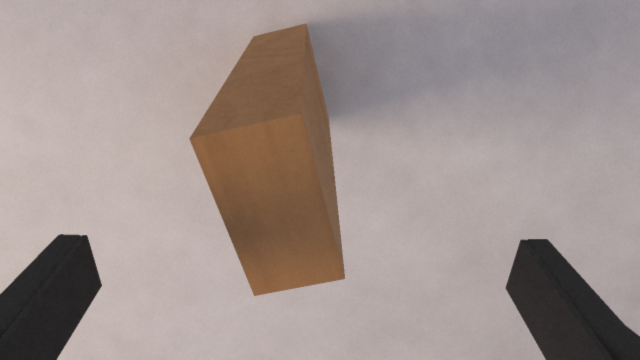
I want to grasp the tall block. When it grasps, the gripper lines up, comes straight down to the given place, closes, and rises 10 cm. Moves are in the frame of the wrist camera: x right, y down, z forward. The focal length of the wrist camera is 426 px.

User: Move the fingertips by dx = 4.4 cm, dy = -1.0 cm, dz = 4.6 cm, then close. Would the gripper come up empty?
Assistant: Yes.

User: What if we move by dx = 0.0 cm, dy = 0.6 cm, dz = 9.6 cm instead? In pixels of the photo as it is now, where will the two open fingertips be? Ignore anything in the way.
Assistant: [199, 236] and [424, 238]

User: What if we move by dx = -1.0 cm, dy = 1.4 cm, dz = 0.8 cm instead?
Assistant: [76, 304] and [465, 306]

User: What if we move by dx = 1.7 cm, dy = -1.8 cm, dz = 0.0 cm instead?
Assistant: [161, 192] and [576, 197]

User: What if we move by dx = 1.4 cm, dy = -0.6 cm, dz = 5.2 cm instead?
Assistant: [203, 218] and [486, 221]
